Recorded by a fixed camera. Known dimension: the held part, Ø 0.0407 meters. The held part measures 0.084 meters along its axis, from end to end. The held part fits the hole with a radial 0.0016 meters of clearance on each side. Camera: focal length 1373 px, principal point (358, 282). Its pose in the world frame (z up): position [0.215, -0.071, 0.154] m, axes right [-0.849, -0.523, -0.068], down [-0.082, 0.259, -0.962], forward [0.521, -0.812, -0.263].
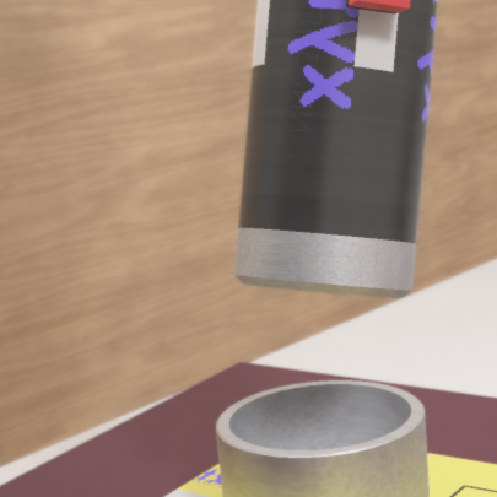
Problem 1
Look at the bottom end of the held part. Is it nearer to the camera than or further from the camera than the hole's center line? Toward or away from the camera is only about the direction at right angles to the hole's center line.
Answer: Nearer

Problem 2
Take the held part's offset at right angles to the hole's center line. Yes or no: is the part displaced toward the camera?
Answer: Yes

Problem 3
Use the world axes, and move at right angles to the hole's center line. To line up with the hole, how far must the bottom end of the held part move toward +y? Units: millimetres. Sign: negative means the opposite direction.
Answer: -4.3

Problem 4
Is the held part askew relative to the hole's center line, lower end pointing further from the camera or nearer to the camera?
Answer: Nearer

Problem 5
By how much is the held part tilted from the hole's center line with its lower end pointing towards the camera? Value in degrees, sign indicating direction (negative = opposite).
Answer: 14.2

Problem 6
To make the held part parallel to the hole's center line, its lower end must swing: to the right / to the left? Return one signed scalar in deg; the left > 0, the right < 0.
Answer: -9.5

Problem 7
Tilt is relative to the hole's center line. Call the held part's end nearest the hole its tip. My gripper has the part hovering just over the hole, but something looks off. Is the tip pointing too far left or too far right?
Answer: Too far left.

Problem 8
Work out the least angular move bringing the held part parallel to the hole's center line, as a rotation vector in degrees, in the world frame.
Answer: [-17, 0, 0]

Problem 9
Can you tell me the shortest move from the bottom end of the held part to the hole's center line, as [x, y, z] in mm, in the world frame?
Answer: [6.5, -4.3, 0.0]

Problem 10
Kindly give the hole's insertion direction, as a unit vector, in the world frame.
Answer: [0.00, 0.00, -1.00]

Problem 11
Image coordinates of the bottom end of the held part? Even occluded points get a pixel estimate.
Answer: (322, 290)

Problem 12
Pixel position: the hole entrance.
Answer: (320, 415)

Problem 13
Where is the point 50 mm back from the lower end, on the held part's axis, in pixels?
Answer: (341, 72)

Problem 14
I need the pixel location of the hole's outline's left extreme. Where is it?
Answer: (228, 422)

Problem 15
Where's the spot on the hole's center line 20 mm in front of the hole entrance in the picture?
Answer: (313, 335)

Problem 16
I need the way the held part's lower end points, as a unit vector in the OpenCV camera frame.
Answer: [-0.09, 1.00, 0.01]

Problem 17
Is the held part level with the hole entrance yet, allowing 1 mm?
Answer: No

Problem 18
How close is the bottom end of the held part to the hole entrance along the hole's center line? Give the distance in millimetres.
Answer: 32.8 mm

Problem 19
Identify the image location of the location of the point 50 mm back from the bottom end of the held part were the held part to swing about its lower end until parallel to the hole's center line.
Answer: (305, 71)

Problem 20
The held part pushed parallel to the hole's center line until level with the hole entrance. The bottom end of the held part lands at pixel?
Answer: (333, 425)
